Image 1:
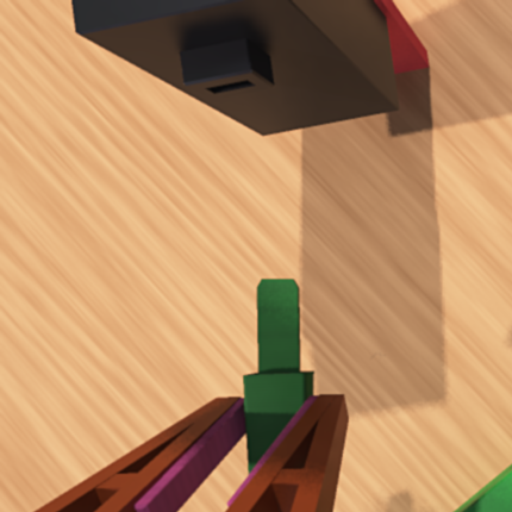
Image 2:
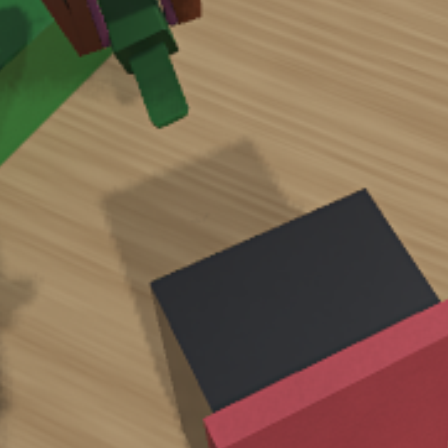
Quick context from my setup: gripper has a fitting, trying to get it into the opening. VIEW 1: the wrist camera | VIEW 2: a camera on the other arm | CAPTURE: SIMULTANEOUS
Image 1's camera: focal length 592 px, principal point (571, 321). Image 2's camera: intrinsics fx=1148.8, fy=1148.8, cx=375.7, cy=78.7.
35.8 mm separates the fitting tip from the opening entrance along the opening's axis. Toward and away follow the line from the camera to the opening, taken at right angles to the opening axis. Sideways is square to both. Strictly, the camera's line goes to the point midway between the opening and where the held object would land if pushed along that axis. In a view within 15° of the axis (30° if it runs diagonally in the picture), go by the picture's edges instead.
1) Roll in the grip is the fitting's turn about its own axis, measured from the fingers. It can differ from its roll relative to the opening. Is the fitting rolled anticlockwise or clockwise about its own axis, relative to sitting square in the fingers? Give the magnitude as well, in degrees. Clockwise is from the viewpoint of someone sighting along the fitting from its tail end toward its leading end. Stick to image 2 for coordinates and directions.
clockwise, 12°

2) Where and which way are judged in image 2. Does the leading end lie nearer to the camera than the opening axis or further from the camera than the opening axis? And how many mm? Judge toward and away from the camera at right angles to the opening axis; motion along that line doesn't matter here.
further, 6.2 mm

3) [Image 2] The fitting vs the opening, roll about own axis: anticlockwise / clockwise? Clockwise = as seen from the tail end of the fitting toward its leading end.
clockwise

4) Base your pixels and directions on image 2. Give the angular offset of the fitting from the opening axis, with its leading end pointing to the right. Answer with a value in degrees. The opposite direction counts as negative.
-7

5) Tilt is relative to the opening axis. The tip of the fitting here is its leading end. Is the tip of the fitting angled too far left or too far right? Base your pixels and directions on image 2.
Too far left
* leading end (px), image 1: (278, 279)
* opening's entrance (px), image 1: (230, 87)
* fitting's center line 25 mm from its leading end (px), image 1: (280, 407)
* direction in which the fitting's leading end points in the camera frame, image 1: [-0.03, -1.00, 0.02]
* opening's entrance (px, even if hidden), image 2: (255, 248)
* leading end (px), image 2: (172, 121)
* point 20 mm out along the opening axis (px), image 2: (205, 160)
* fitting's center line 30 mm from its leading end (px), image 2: (132, 11)
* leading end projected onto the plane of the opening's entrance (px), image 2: (255, 269)
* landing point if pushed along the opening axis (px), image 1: (253, 100)
